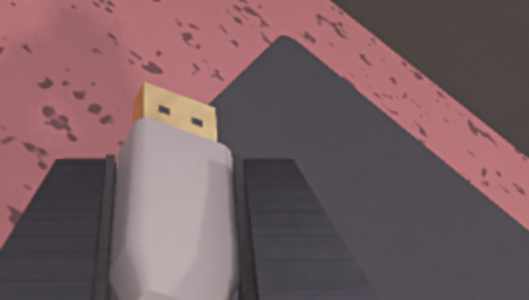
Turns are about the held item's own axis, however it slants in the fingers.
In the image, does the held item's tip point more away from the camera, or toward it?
Away

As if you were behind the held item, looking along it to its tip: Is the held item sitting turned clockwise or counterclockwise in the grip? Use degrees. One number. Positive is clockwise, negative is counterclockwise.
24
